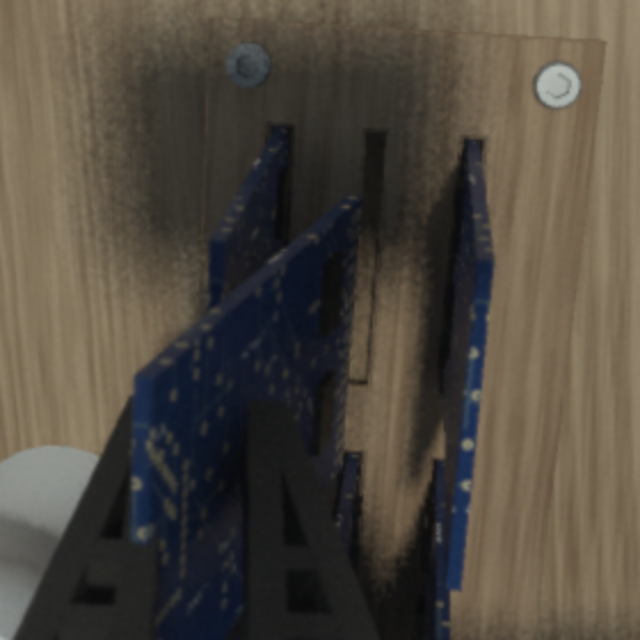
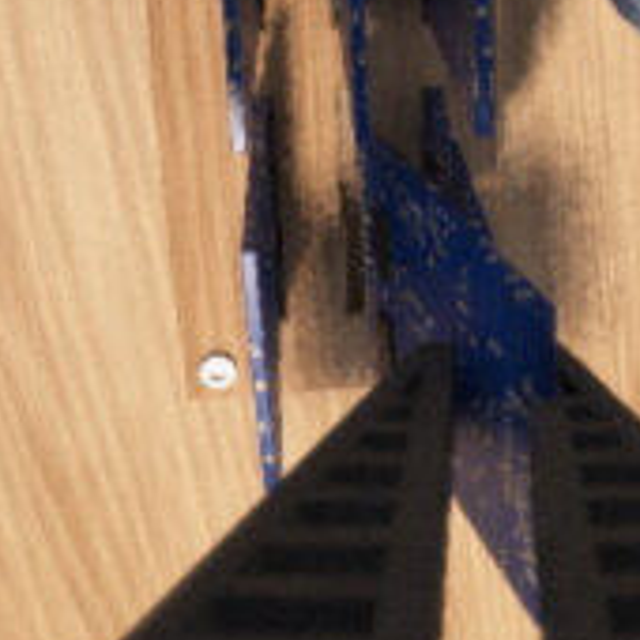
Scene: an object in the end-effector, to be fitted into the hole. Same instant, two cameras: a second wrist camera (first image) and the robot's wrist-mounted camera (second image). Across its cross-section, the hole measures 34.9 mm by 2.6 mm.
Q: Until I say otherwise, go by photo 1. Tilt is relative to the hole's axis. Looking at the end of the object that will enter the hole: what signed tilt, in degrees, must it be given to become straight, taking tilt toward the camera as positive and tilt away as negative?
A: -3°
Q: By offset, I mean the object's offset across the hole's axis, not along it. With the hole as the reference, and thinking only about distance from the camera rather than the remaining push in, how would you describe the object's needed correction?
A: Closer to the camera
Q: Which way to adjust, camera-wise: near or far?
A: Near.
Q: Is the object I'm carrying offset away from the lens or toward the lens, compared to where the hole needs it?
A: It's offset away from the lens.
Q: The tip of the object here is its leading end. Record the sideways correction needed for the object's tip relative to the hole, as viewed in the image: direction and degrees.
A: Left, 11°
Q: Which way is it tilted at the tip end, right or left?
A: right
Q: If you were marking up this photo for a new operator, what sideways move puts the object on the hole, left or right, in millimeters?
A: Right, 1.0 mm
